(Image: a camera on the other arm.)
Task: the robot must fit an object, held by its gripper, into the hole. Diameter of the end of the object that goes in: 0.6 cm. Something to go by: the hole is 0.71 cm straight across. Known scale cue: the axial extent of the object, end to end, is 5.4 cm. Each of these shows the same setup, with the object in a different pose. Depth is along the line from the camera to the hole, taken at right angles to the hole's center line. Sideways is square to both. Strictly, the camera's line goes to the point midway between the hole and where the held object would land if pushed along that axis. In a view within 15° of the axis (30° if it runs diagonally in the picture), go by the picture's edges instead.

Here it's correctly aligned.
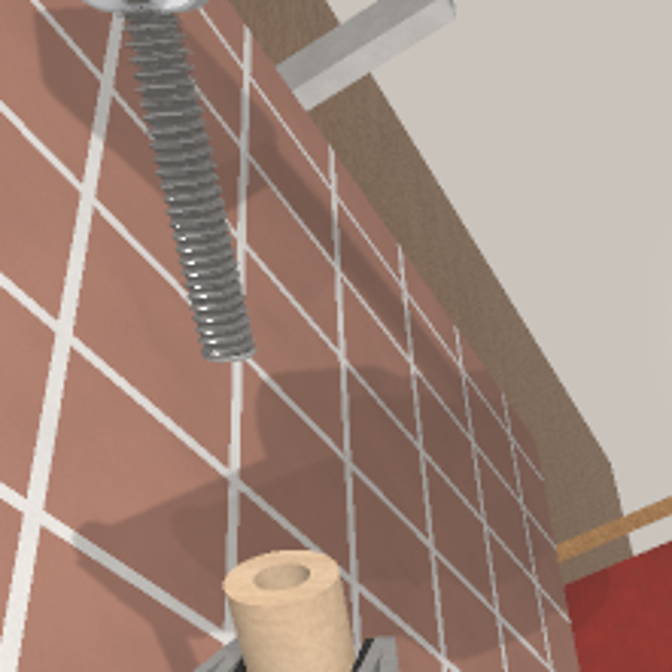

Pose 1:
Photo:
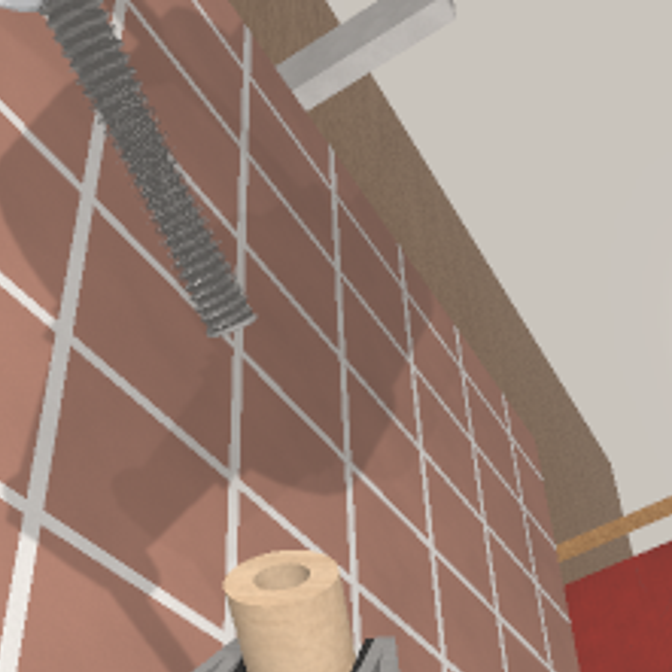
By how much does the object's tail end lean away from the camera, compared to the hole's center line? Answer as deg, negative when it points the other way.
7.5

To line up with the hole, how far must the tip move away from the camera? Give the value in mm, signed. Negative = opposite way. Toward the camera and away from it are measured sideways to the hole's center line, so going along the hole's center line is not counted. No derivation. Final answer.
-1.9

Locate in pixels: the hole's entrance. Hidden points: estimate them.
(281, 576)

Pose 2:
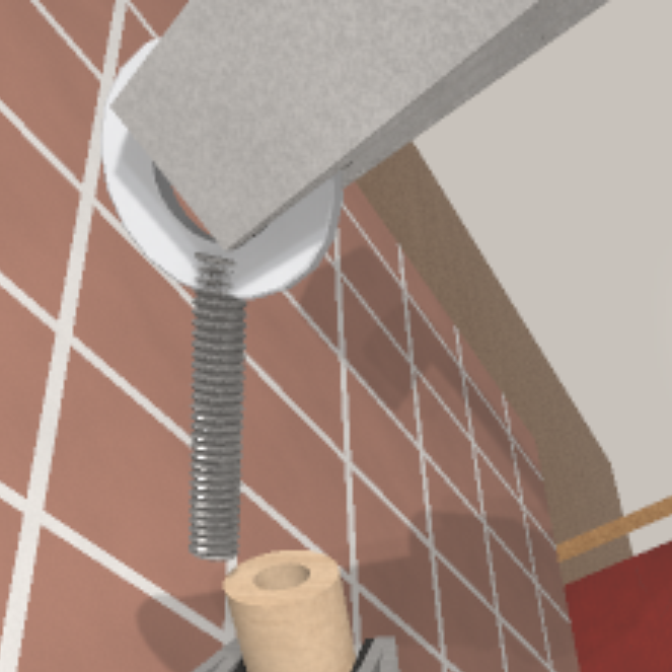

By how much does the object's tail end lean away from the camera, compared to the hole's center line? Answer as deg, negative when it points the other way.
4.9

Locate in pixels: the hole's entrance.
(281, 576)

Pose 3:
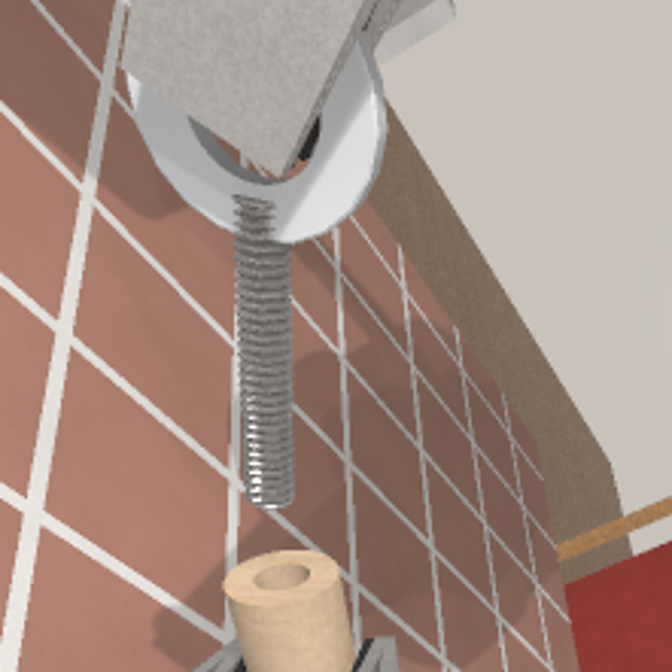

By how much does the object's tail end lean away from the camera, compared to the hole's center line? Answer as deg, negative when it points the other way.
-5.0

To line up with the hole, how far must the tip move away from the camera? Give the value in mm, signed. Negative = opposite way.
-2.2

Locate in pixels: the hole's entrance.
(281, 576)

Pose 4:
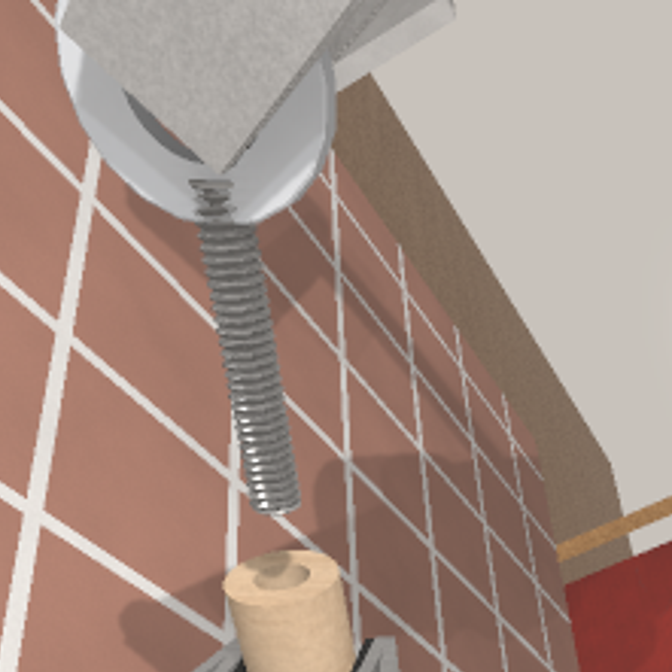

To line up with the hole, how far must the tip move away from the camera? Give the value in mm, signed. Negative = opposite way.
3.8

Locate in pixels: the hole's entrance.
(281, 576)

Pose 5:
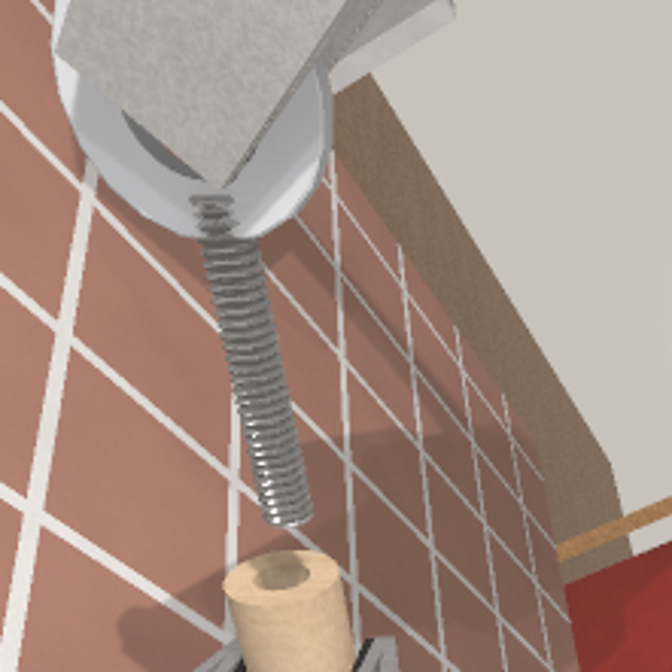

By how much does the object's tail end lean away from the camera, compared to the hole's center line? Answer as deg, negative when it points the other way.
0.0

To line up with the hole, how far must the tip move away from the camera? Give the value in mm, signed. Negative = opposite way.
5.0

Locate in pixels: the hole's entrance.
(281, 576)
